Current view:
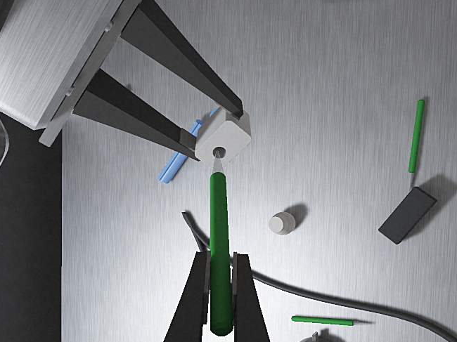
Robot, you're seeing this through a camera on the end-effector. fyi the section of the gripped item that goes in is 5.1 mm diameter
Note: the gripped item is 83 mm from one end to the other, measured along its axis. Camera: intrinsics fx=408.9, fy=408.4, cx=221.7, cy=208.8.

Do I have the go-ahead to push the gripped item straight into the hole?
No. Move the gripped item 1 mm to the right and 20 mm further from the camera. Then guide it straight in.
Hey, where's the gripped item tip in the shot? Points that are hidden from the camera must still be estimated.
[217, 151]
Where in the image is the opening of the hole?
[219, 152]
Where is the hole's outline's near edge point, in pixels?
[219, 146]
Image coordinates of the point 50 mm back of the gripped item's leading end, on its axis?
[219, 239]
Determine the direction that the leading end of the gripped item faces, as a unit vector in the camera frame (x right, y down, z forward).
[-0.02, -0.65, 0.76]
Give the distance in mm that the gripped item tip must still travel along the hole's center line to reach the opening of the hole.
32 mm
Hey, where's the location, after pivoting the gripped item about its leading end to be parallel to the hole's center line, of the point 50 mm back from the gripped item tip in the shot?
[214, 236]
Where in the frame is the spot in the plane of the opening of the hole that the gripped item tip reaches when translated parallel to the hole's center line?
[218, 115]
